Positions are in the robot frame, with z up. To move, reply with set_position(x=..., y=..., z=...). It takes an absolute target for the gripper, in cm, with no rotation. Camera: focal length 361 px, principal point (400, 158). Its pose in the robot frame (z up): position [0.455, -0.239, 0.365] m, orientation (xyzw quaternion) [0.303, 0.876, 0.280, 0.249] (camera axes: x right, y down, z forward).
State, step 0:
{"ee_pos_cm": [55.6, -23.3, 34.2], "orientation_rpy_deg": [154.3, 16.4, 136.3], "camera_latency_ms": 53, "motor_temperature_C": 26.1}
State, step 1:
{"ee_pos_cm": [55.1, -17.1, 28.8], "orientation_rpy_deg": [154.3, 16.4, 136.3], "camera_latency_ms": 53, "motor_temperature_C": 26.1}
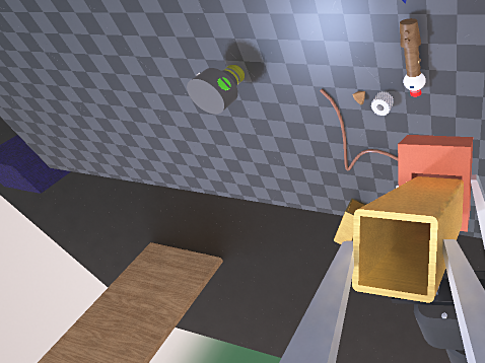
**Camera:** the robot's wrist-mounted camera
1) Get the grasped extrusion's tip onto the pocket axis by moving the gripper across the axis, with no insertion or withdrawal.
set_position(x=55.2, y=-17.3, z=28.8)

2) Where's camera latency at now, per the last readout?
53 ms
